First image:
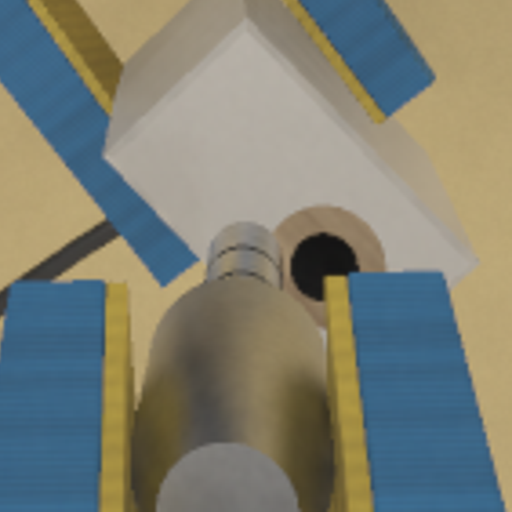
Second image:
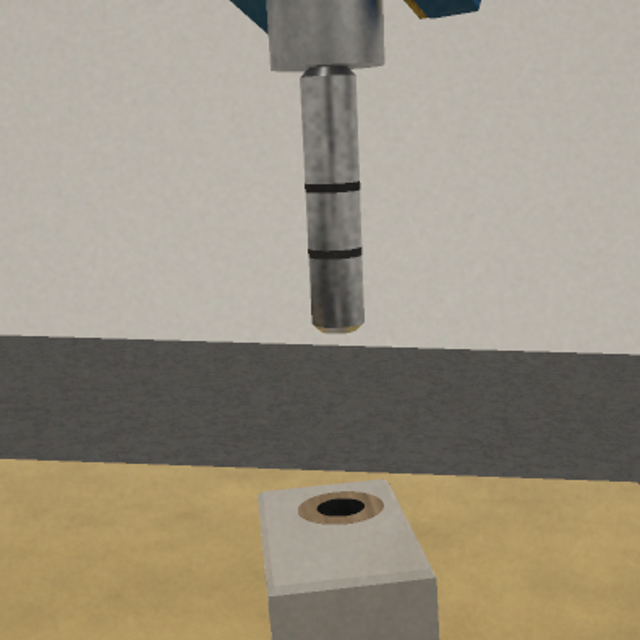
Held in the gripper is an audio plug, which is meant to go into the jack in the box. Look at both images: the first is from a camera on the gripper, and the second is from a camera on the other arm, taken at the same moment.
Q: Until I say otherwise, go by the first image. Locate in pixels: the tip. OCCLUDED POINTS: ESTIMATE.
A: (245, 256)
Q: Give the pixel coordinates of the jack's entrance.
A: (324, 267)
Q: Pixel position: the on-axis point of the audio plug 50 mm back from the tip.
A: (230, 470)
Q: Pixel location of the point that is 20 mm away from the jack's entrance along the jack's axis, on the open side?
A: (337, 329)
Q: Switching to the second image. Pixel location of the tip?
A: (338, 329)
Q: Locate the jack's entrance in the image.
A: (340, 507)
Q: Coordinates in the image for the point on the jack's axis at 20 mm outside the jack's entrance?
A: (330, 369)
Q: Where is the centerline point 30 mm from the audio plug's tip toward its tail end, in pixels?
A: (327, 67)
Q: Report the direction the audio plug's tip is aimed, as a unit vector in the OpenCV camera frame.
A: [0.05, 0.96, 0.28]
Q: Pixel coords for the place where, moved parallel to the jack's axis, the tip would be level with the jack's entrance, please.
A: (353, 541)
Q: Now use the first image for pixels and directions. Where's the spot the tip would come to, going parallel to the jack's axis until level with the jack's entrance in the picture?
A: (239, 180)
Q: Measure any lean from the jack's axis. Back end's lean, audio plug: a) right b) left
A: b
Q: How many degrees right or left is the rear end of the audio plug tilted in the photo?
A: 2.2° left.
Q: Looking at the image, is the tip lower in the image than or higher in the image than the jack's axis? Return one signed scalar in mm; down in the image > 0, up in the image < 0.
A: -8.4
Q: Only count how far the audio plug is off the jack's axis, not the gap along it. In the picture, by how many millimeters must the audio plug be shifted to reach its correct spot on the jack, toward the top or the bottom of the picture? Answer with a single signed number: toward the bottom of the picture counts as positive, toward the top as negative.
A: +8.4 mm
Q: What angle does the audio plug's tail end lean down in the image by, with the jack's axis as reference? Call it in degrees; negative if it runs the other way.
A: -0.4
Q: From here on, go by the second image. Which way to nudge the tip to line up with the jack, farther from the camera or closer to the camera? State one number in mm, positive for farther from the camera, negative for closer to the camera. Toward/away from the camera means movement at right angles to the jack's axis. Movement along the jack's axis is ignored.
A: 11.8
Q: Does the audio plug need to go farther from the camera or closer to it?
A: Farther from the camera, by 11.8 mm.
